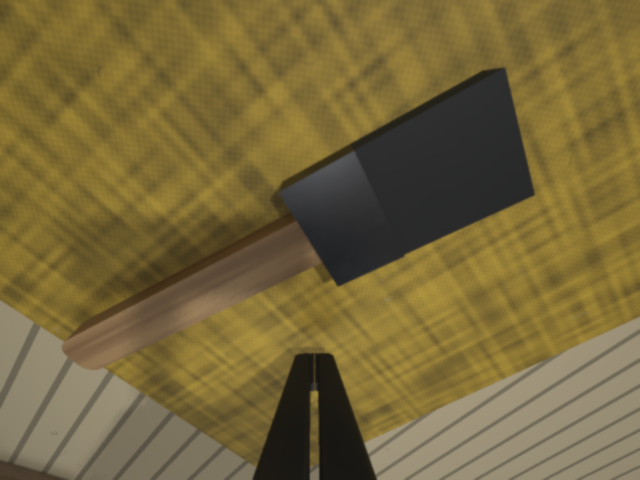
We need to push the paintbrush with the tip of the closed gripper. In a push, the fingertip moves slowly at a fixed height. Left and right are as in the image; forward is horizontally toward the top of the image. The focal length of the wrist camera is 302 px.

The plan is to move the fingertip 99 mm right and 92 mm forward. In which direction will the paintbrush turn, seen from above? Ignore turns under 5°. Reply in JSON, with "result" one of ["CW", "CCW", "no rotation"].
{"result": "no rotation"}
